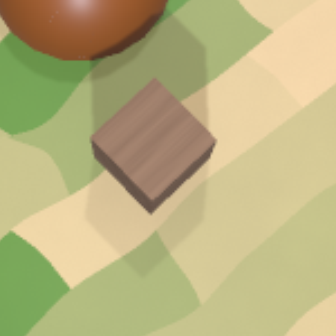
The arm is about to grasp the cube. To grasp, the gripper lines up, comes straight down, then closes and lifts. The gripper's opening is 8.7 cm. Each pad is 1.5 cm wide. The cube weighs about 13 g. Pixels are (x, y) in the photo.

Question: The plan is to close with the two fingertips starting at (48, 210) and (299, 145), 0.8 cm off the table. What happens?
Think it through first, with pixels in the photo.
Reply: Way in: clear.
The fingers overlap it by 2.0 cm from their tips.
Width at the pads: 3.3 cm
Once gripped, the pads press on it about 10° from head-on.
Weight: about 13 g
Center of mass: (152, 148), 1.0 cm horizontally from the middle of where it's gripped
The pads can hold that.
Answer: It's held firmly, and lifts cleanly.
